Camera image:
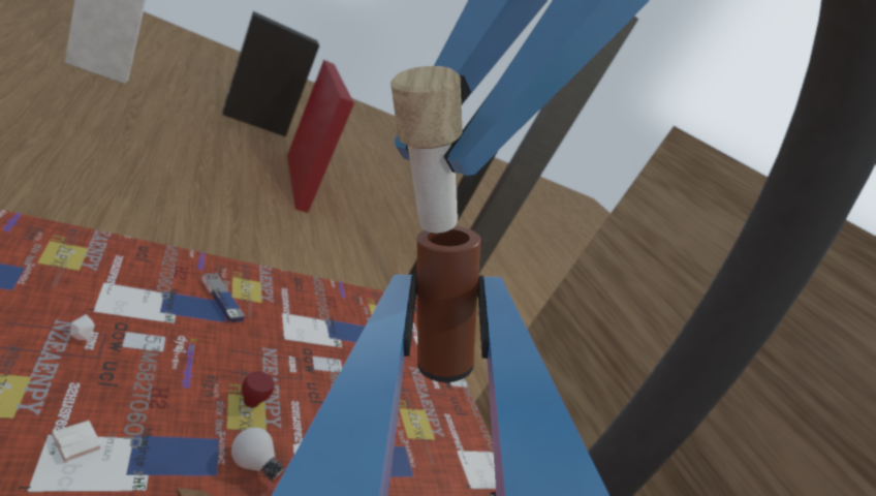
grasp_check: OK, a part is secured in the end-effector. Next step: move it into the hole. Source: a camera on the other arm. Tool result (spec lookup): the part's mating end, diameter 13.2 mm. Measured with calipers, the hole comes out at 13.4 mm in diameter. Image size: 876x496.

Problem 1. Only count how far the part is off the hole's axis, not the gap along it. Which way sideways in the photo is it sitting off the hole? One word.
left

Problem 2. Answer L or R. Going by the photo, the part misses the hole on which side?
L

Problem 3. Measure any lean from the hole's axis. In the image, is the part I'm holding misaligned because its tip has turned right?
Yes

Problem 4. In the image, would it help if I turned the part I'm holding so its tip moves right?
No

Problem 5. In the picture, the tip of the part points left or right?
right

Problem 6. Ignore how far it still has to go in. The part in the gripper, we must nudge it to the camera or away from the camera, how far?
To the camera, 6.0 mm.

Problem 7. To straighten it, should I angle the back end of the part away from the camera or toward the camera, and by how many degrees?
Away from the camera, 13 degrees

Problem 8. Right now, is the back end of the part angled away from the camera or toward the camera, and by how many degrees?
Toward the camera, 13 degrees

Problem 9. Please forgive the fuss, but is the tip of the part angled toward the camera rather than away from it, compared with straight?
No
